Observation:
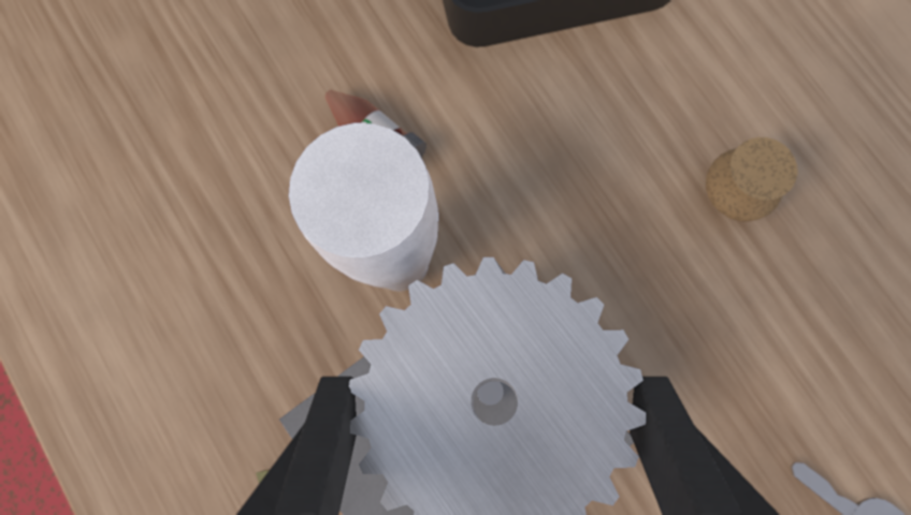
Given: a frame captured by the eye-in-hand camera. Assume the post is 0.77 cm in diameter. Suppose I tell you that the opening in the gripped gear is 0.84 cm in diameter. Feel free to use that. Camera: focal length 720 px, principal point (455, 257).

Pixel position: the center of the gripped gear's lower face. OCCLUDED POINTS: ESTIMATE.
(495, 403)
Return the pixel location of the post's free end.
(490, 391)
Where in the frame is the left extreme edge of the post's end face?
(477, 391)
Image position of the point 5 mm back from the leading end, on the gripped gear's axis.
(494, 402)
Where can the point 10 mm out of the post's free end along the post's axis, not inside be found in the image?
(490, 390)
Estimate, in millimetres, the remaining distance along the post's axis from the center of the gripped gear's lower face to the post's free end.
Can't tell exactly when looking along the axis: about 60 to 82 mm. A side view would help.
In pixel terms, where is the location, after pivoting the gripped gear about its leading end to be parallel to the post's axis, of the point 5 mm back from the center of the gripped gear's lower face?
(496, 403)
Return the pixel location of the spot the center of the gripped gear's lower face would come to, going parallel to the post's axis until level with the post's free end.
(489, 404)
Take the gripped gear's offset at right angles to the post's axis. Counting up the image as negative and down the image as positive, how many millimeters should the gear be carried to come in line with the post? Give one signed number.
-3.6 mm
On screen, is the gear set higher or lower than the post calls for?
lower
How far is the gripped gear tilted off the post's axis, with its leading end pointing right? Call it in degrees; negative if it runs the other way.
3
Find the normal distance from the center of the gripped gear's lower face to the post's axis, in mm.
3.6 mm
